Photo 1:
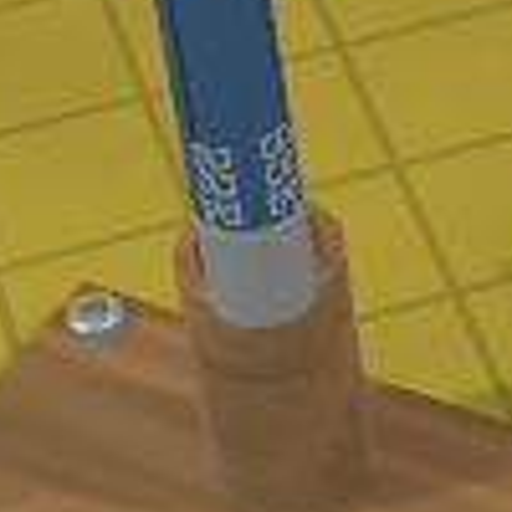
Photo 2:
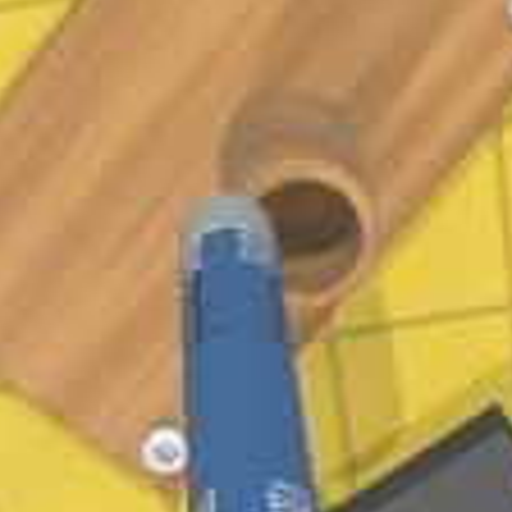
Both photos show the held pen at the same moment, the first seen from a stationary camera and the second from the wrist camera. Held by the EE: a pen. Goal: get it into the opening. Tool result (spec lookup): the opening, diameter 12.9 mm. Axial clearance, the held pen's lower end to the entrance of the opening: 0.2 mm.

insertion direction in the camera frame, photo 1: [0.08, 0.70, 0.71]
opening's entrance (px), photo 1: [257, 246]
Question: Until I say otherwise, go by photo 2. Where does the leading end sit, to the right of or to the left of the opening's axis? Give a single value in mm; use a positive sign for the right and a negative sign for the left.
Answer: -8.1
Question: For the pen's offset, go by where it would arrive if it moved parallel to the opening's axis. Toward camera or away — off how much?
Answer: 1.3 mm toward the camera.
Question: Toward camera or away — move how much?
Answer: 1.3 mm away from the camera.
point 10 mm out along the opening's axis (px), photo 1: [244, 165]
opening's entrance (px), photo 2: [303, 238]
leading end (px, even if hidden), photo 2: [226, 238]
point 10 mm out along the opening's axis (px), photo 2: [308, 267]
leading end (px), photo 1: [265, 299]
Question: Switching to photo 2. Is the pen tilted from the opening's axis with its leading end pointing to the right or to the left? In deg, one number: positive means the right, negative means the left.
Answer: 0
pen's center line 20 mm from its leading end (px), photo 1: [236, 135]
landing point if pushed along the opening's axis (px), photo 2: [226, 237]
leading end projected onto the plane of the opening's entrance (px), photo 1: [265, 301]
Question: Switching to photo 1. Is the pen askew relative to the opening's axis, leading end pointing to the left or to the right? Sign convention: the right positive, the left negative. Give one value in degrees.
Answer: 0
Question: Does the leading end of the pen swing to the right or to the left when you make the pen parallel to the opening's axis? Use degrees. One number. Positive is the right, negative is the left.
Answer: 0
